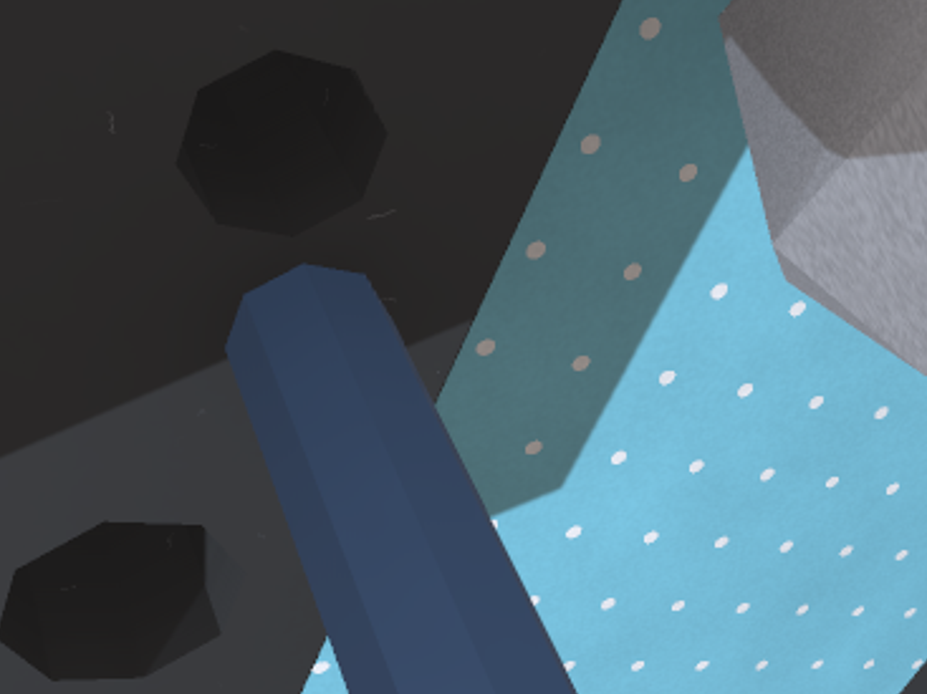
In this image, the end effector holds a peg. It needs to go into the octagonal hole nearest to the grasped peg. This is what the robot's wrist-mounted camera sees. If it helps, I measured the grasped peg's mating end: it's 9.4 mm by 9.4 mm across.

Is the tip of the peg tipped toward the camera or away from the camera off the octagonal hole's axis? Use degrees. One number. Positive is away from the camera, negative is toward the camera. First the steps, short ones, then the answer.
If it were straight, the peg would be seen about 40° from end-on
It's seen about 39° from end-on
Its rear end leans 40 - 39 = 1° toward the camera, so its tip points away from the camera
Final answer: 1
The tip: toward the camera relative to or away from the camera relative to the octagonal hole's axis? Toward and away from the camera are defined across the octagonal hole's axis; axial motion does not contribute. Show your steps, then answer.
Tip at x=307, y=327, octagonal hole at x=284, y=148
Gap along the axis ≈ 0.3 mm
Pushed straight in, it lands at x=306, y=324
Its miss has a component of 170.1 px away from the camera
Scale that way ≈ 14.25 px/mm
Offset = 170.1 / 14.25 = 11.9 mm
Final answer: away
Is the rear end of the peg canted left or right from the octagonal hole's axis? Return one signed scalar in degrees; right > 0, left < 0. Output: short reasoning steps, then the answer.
Tip at x=307, y=327
20 mm back along its center line: x=403, y=552
If it were straight, that would be at x=412, y=554
The difference has a component of 7.0 px left
At about 19.43 px/mm, that's 7.0 / 19.43 = 0.4 mm
Its rear end leans asin(0.4 / 20) = 1° that way, so its tip points right
Final answer: -1
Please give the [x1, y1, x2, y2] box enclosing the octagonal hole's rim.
[179, 52, 383, 234]
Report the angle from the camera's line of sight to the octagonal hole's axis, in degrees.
33 degrees
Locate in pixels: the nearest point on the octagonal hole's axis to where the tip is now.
x=286, y=150
